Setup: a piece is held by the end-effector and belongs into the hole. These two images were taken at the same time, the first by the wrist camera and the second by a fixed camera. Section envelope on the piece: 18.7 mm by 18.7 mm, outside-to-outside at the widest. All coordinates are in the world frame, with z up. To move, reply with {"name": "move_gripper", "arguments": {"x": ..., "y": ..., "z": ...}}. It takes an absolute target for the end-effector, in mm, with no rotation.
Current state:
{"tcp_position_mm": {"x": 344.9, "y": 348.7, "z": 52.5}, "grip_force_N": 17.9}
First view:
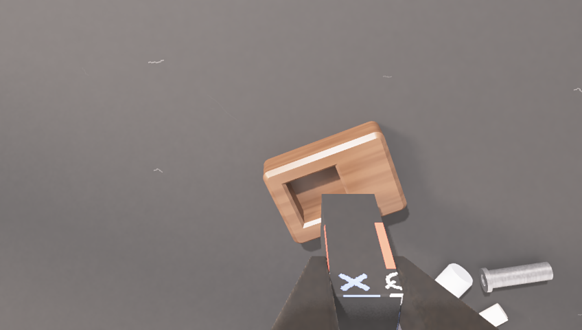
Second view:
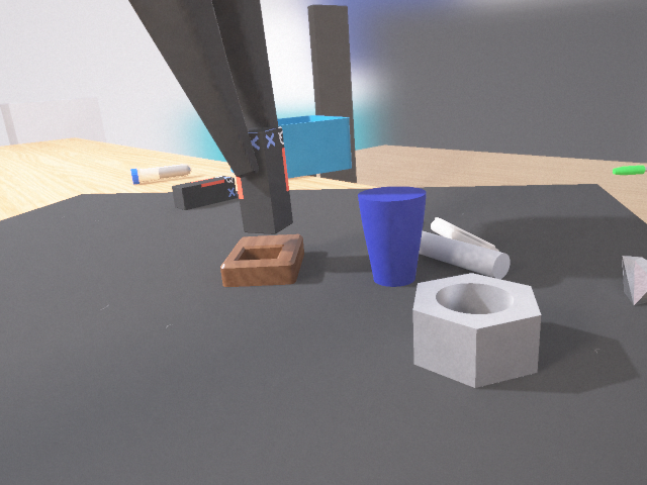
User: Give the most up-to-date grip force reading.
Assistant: 17.9 N
